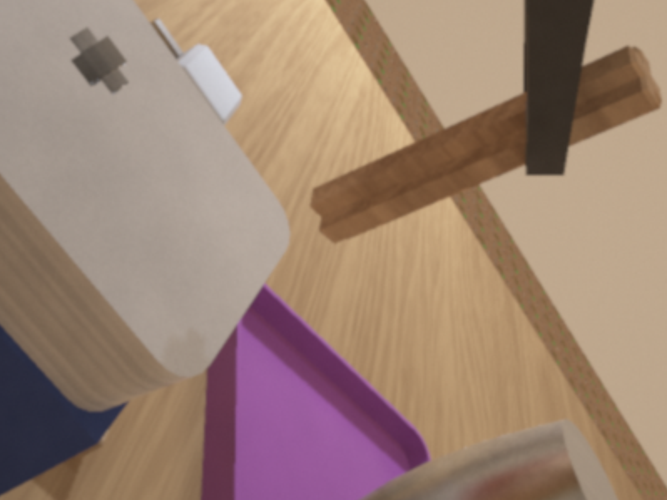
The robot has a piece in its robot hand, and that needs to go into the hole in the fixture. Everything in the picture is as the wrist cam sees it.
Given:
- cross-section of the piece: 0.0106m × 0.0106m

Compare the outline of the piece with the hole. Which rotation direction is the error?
Counterclockwise
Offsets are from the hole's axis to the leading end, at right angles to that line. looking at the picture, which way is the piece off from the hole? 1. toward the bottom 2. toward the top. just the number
1
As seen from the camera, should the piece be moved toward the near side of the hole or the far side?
near
